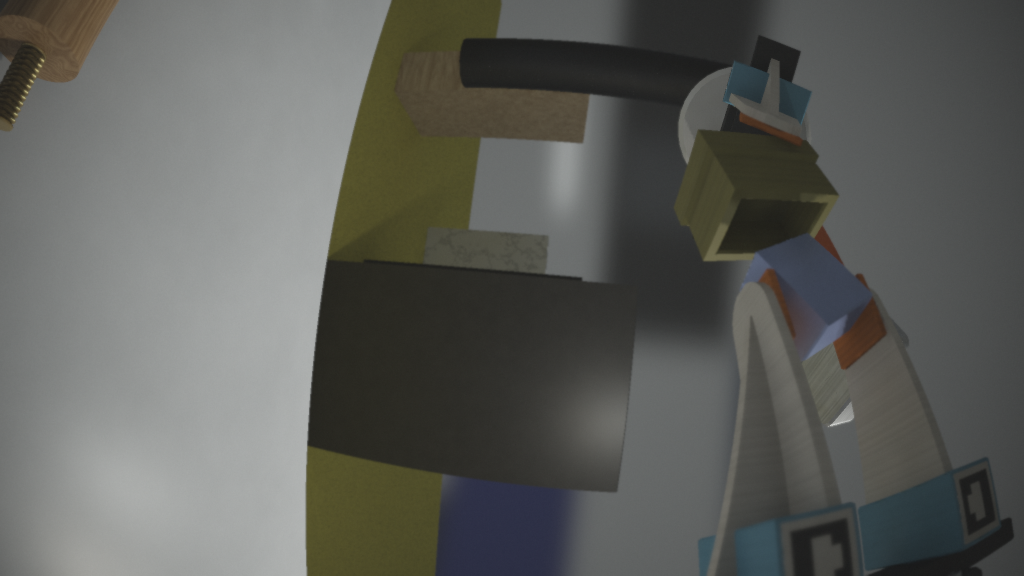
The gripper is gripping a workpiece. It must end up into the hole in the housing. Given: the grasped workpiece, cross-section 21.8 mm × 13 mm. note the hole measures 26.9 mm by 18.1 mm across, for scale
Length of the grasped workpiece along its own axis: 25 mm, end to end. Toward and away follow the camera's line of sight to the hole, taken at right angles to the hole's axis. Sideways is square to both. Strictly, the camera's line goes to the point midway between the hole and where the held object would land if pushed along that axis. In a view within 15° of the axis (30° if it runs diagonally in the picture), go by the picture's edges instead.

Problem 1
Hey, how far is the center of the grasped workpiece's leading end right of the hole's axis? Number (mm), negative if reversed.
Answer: -3.8

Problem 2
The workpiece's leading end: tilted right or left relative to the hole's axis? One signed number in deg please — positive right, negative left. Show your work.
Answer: Leading end at [773, 260]
20 mm back along its center line: [826, 313]
If it were straight, that would be at [803, 325]
The difference has a component of 26.0 px right
At about 4.04 px/mm, that's 26.0 / 4.04 = 6.4 mm
Its rear end leans asin(6.4 / 20) = 19° that way, so its leading end points left
Answer: -19

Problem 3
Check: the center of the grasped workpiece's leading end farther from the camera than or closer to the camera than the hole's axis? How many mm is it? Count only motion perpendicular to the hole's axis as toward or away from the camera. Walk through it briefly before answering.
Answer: Leading end at [773, 260], hole at [773, 228]
Gap along the axis ≈ 6.1 mm
Pushed straight in, it lands at [765, 242]
Its miss has a component of 8.5 px farther from the camera
Scale that way ≈ 2.18 px/mm
Offset = 8.5 / 2.18 = 3.9 mm
Answer: Farther, 3.9 mm

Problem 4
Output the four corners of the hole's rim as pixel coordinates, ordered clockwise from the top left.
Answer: [742, 200], [825, 204], [797, 251], [718, 252]

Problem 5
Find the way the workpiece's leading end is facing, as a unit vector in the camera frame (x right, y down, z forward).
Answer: [-0.37, -0.65, 0.66]

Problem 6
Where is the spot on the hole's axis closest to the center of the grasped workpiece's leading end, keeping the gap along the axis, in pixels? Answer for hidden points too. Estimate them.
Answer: [782, 245]
